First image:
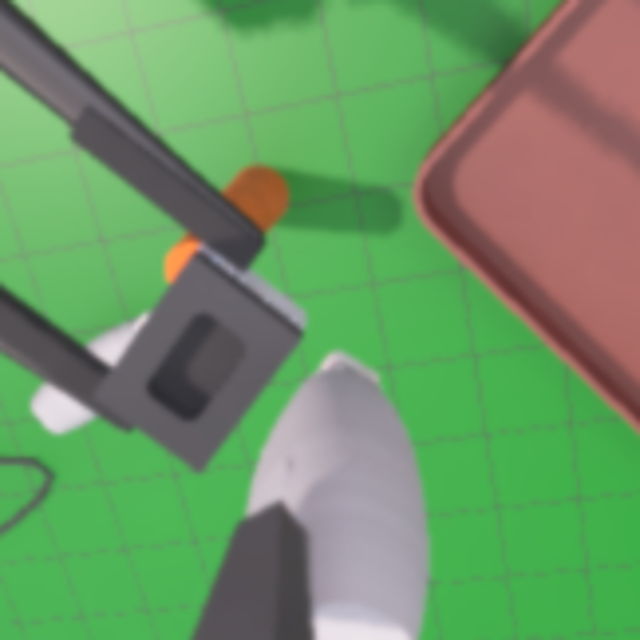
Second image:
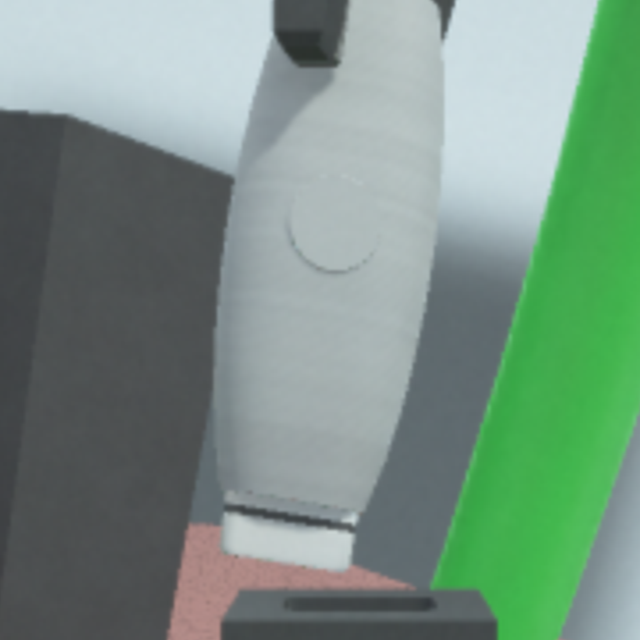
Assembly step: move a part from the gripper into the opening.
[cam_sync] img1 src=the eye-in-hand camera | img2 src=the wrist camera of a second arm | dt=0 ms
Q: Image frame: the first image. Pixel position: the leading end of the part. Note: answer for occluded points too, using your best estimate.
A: (331, 400)
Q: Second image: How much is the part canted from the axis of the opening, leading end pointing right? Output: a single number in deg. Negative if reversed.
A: -9
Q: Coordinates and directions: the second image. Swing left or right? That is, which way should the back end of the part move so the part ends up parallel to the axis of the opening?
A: left
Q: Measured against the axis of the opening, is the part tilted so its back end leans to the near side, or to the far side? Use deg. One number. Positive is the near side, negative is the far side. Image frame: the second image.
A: -8
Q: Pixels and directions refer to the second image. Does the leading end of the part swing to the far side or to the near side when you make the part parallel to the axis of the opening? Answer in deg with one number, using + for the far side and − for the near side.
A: 8
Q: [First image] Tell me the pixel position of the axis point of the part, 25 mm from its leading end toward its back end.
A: (332, 480)
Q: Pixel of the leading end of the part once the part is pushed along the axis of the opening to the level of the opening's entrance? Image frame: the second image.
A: (283, 577)
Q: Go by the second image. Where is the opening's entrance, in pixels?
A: (359, 603)
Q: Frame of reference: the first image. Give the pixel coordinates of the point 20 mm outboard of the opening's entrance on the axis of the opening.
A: (178, 399)
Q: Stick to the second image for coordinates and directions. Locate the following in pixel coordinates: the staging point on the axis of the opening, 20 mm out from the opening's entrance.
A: (359, 413)
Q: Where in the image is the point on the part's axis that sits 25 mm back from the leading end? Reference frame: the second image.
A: (313, 357)
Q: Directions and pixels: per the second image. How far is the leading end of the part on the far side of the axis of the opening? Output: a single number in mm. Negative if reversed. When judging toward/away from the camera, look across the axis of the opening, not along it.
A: 20
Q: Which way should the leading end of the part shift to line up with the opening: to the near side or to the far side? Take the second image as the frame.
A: near side
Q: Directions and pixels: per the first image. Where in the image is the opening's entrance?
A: (195, 368)
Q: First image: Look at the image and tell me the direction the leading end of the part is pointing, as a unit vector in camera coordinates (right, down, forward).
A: [0.00, -0.57, 0.82]
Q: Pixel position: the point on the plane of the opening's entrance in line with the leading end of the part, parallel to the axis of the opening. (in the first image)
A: (331, 397)
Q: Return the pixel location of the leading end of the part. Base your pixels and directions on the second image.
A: (283, 562)
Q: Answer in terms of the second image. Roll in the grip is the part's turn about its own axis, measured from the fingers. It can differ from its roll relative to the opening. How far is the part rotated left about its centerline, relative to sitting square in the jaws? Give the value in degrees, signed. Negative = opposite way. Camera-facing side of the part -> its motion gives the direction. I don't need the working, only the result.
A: -25
